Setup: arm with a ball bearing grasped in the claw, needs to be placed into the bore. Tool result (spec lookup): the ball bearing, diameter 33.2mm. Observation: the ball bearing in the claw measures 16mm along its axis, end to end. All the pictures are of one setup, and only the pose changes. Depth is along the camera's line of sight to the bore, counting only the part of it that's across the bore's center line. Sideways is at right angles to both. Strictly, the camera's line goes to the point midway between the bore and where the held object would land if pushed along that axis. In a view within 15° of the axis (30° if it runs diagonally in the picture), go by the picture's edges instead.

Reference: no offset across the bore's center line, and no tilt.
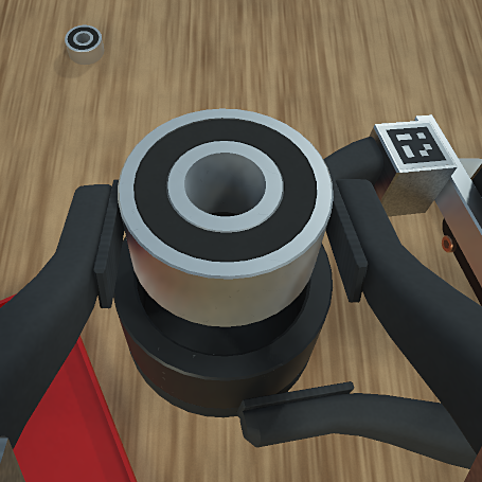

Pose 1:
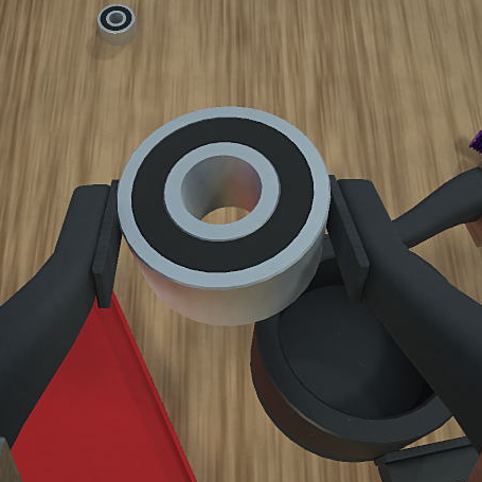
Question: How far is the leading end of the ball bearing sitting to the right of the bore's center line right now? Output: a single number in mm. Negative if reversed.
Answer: -28.9
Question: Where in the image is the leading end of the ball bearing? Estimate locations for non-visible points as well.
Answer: (228, 237)
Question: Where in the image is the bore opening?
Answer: (364, 329)
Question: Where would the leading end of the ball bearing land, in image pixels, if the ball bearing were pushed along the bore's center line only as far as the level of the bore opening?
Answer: (227, 280)
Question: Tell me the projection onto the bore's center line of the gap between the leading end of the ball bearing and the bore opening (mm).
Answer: 18.6

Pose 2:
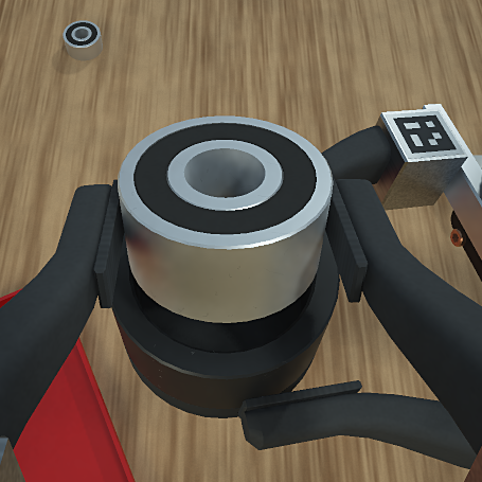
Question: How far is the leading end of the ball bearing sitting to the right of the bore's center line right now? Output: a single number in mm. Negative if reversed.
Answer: 0.1
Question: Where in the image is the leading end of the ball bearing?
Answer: (223, 246)
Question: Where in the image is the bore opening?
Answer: (222, 263)
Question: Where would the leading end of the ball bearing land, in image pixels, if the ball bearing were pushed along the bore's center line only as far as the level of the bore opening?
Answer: (222, 264)
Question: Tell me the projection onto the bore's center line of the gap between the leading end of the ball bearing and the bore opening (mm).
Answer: 6.3

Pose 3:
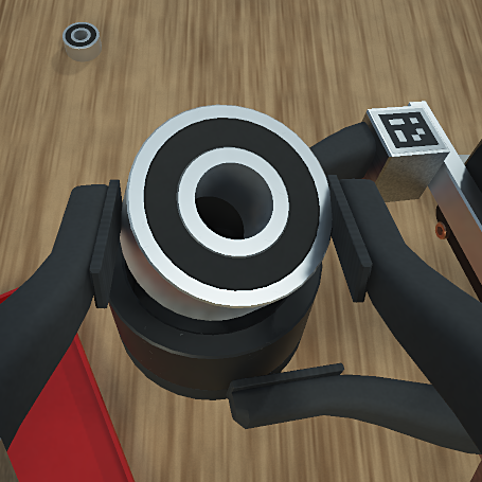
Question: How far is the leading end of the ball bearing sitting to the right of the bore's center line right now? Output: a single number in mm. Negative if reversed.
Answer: 0.0
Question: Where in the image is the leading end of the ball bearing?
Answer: (210, 228)
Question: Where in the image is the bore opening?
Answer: (210, 251)
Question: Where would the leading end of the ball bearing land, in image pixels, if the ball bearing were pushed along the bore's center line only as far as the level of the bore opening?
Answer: (210, 251)
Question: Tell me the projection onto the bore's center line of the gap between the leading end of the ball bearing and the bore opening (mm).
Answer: 7.8

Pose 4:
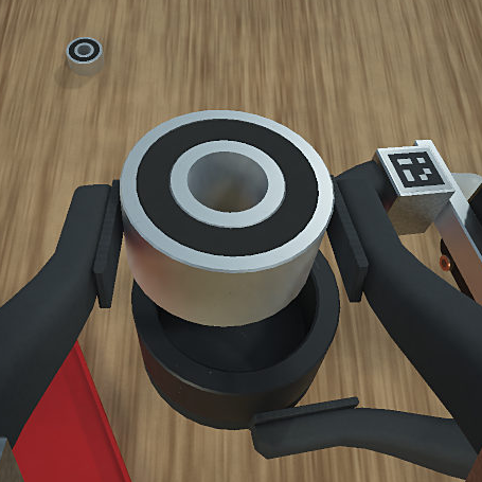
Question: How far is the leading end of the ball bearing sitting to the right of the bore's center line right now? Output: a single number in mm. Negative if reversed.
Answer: -3.8
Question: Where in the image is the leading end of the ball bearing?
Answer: (219, 241)
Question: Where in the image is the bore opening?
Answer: (235, 291)
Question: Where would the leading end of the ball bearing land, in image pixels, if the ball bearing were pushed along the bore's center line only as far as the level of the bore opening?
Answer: (216, 292)
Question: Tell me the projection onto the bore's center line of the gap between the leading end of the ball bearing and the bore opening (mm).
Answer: 19.0

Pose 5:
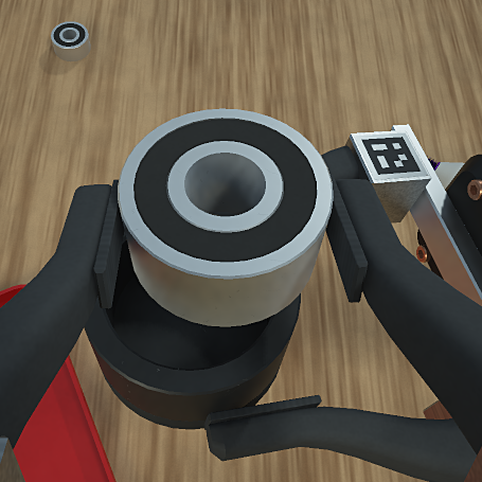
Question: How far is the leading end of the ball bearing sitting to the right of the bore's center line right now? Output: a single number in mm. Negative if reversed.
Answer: 5.9
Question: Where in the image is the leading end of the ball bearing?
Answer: (223, 240)
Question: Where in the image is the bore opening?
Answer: (190, 283)
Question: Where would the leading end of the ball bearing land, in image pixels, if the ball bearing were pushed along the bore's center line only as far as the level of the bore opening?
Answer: (220, 272)
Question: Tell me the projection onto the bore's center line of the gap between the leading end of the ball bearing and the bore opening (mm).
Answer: 11.8

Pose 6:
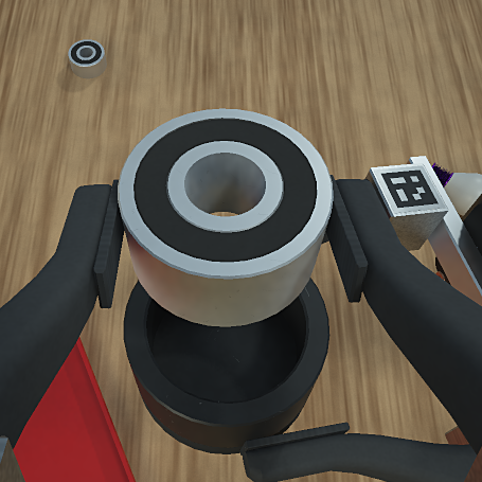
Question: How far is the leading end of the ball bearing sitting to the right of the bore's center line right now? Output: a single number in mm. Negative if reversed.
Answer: -1.3
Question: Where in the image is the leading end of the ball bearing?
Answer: (223, 240)
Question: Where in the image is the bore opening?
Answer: (226, 320)
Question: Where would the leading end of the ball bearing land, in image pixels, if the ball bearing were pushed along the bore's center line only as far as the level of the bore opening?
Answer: (221, 299)
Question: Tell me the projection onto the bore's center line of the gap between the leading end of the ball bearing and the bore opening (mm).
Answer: 23.5
